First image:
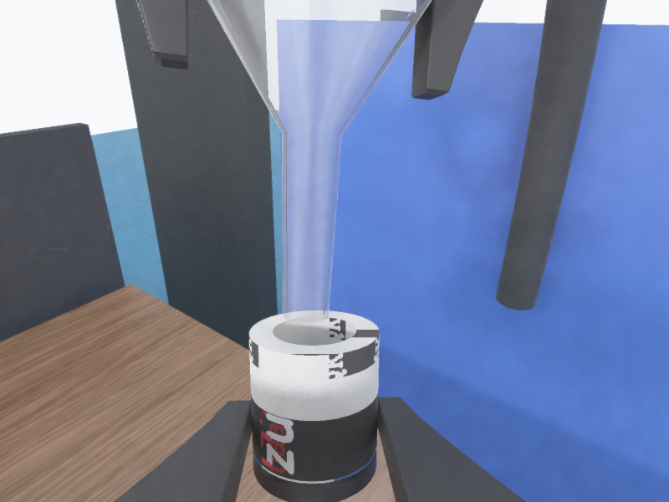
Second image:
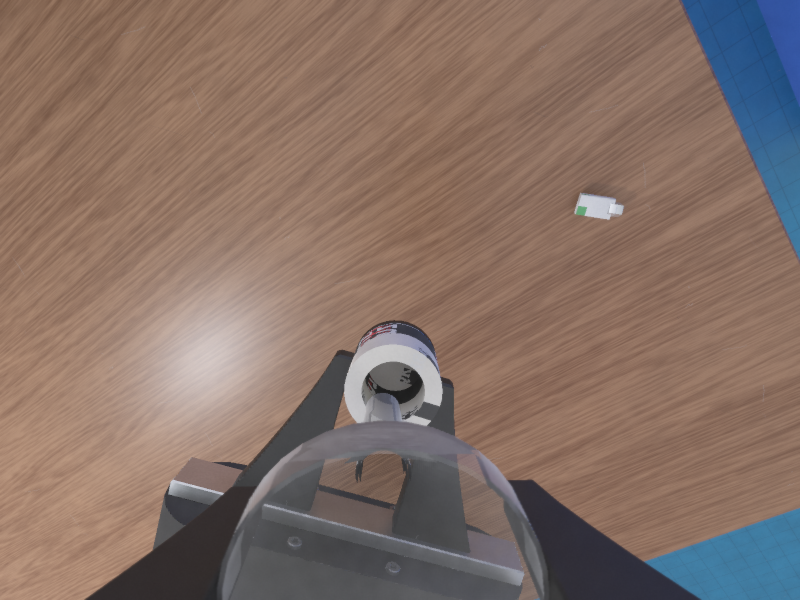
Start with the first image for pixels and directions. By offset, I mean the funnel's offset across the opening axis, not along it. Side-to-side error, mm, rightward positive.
-2 mm

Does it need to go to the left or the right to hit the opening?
right

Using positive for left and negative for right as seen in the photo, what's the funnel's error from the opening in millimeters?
+2 mm

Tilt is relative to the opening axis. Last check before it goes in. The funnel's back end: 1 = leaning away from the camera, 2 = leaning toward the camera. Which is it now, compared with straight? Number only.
1

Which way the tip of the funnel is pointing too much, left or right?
It points too much to the left.

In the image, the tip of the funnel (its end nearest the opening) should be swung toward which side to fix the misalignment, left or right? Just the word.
right

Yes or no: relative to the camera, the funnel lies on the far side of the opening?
No
